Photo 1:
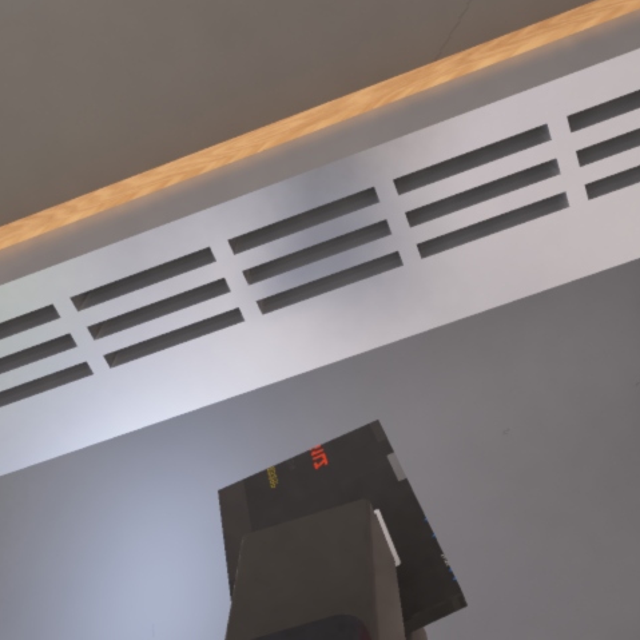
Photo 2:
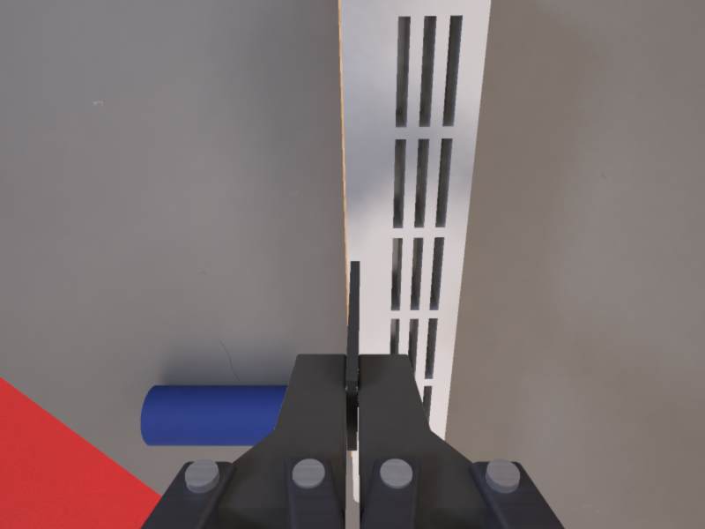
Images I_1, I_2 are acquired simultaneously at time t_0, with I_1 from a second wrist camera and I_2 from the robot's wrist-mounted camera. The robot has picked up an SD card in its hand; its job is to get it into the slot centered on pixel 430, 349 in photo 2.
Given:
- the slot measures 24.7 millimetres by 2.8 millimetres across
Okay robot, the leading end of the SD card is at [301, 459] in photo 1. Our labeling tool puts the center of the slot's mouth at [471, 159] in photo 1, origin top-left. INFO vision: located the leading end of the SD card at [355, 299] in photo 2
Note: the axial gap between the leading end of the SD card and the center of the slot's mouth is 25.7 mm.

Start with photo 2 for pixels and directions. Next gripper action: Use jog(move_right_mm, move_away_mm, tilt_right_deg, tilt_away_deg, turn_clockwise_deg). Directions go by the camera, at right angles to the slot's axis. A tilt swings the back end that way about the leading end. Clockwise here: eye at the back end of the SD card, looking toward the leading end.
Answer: jog(18.6, 39.9, 3, -10, -1)

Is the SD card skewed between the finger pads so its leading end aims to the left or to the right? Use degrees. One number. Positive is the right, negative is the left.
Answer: 1
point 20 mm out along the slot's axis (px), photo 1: [502, 204]
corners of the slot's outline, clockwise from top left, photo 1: [392, 179], [547, 123], [551, 140], [398, 195]
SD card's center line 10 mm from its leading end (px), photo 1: [314, 506]
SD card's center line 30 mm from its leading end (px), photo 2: [352, 409]
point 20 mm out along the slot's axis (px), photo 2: [440, 395]
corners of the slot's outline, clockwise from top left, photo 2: [428, 318], [437, 318], [432, 379], [424, 379]
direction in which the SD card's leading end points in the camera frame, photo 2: [0.02, -0.65, 0.76]
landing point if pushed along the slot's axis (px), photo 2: [354, 247]
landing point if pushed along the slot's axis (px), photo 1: [302, 361]
